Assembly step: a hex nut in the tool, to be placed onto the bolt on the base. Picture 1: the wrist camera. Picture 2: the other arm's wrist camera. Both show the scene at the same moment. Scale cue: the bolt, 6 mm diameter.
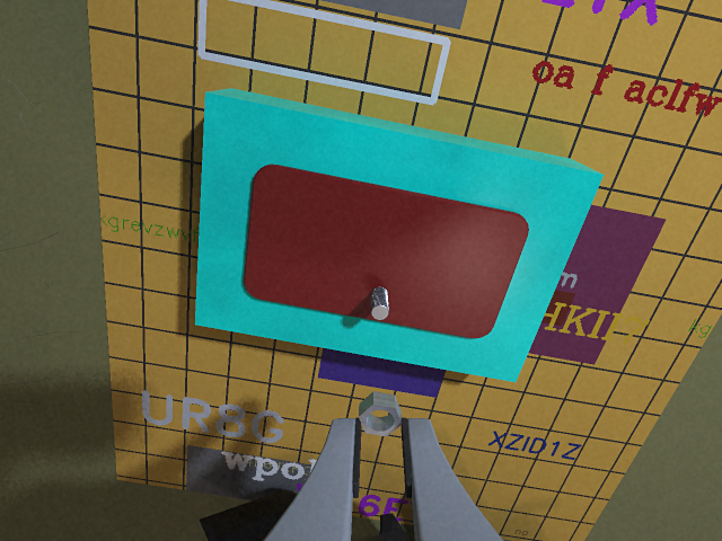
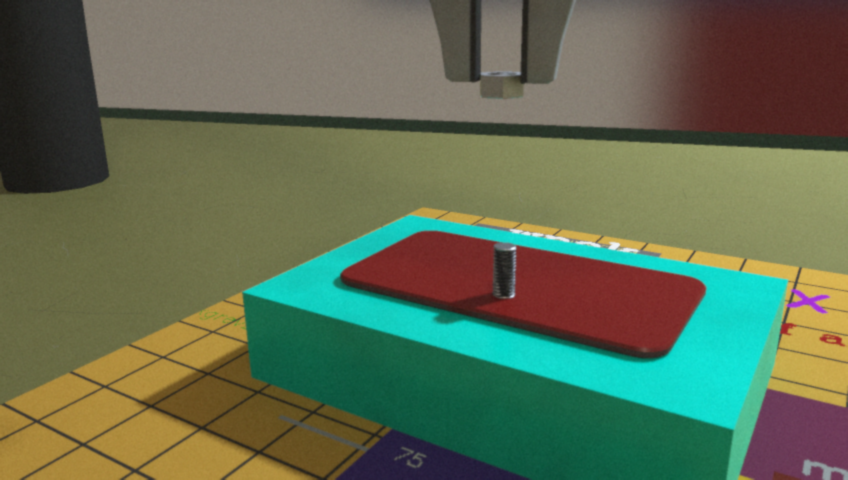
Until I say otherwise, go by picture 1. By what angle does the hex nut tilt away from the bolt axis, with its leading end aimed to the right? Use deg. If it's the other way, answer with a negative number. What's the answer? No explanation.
0

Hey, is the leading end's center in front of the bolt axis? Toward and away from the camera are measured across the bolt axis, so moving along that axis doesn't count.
no

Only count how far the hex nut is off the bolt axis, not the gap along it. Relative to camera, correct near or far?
Near
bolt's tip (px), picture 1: (380, 312)
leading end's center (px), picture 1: (380, 406)
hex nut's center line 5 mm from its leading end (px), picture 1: (380, 420)
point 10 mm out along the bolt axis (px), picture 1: (380, 328)
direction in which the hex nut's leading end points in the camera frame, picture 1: [0.03, -0.42, 0.91]
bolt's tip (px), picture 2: (504, 245)
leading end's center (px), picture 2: (501, 96)
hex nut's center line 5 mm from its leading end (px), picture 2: (501, 74)
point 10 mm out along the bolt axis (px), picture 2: (505, 208)
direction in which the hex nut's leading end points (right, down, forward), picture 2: [0.02, 0.95, 0.33]
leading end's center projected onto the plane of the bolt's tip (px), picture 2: (498, 252)
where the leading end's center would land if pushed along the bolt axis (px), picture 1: (379, 327)

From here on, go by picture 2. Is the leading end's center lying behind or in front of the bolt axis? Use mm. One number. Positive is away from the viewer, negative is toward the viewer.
-5.5

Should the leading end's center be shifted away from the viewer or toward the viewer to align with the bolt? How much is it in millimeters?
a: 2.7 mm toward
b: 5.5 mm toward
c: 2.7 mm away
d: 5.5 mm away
d
